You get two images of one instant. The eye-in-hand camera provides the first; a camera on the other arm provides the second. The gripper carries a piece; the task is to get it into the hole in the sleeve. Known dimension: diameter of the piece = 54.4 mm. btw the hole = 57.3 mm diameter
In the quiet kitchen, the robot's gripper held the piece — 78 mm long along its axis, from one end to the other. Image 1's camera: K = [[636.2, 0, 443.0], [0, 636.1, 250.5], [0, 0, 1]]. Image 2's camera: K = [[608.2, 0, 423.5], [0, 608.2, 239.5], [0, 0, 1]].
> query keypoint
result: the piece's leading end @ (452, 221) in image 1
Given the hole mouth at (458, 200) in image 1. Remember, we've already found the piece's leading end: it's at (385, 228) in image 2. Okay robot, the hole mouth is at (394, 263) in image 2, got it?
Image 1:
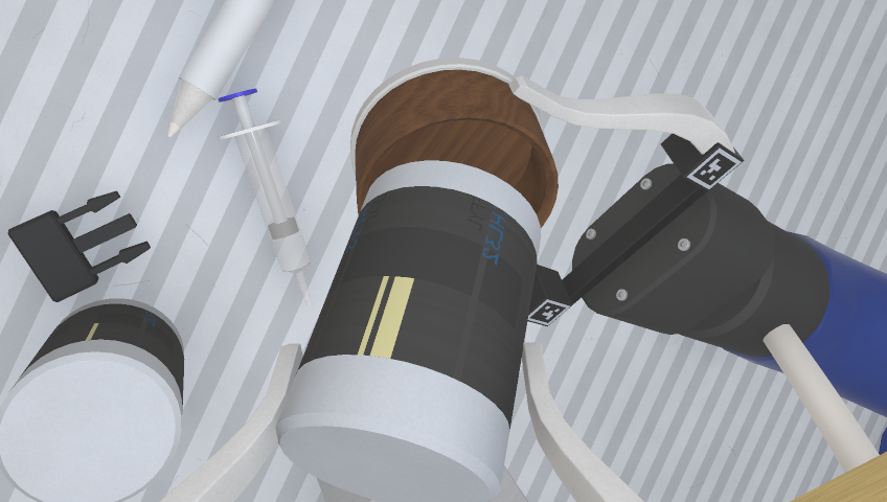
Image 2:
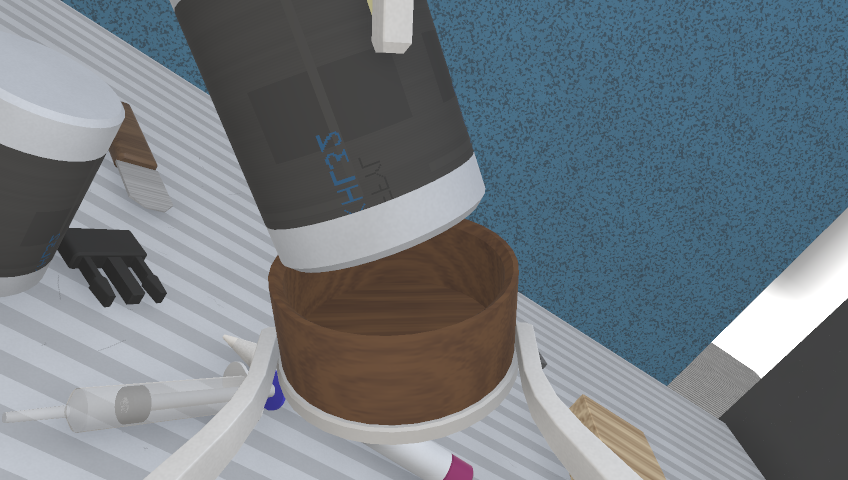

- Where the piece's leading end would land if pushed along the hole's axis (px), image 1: (449, 201)
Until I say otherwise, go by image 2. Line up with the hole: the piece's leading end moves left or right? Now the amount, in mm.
1.7 mm right
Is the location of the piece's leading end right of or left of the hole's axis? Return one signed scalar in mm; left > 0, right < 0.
1.7
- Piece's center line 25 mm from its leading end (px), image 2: (351, 134)
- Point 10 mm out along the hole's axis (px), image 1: (463, 222)
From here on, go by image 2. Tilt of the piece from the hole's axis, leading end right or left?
Right
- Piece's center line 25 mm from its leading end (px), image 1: (434, 287)
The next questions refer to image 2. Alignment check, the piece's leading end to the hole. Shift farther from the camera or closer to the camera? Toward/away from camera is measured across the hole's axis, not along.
Closer
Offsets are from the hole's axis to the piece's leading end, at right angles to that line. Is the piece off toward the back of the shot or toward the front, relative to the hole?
Toward the back
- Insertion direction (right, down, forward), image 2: [0.02, 0.88, 0.47]
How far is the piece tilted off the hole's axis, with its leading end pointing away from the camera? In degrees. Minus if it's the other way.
-13
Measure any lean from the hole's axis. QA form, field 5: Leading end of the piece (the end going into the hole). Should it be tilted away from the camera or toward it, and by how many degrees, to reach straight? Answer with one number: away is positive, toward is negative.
13°
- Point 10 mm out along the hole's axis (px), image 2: (392, 229)
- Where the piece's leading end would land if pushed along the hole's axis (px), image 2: (387, 258)
